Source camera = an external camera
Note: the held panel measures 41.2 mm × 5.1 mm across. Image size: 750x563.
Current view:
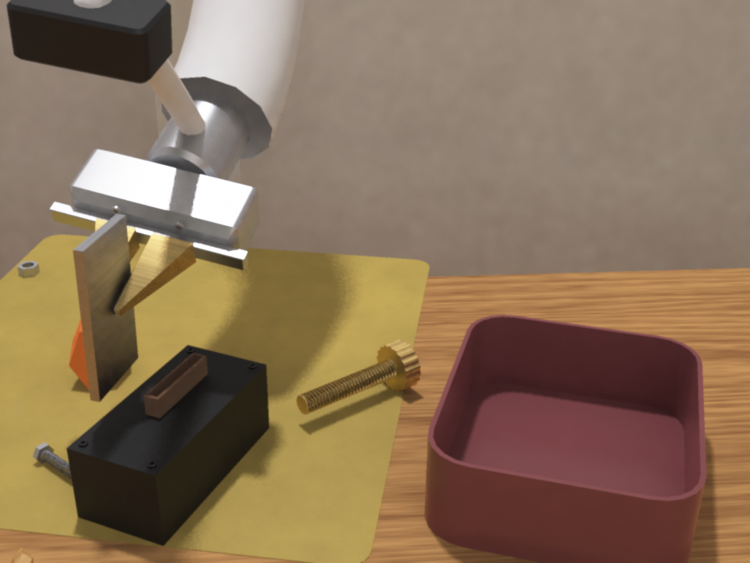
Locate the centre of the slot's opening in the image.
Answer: x=176, y=374

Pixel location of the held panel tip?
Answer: x=115, y=378

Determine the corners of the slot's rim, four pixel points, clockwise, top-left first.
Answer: x=147, y=394, x=193, y=354, x=202, y=356, x=157, y=397

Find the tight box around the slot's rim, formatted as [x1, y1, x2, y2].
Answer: [147, 354, 202, 397]

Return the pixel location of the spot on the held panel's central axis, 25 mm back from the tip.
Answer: x=110, y=335

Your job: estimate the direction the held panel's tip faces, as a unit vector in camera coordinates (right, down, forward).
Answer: [-0.04, 0.88, 0.47]

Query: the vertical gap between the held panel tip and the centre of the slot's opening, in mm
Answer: 4.5

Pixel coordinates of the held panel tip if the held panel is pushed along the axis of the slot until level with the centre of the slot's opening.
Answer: x=116, y=386

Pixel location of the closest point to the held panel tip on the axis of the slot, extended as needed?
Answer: x=175, y=367

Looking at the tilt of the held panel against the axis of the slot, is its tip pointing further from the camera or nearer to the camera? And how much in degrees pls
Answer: 1.1 degrees further

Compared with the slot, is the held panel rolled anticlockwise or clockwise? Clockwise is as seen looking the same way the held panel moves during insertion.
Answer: anticlockwise

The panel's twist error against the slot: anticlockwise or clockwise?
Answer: The twist error is anticlockwise.

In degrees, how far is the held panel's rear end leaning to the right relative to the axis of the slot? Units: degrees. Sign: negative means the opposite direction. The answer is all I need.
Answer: +1.4

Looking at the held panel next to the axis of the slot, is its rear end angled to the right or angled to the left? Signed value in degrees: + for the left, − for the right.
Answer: -1.4

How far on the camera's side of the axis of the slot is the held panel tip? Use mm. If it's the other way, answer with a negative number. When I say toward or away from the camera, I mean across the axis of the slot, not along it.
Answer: +3.3
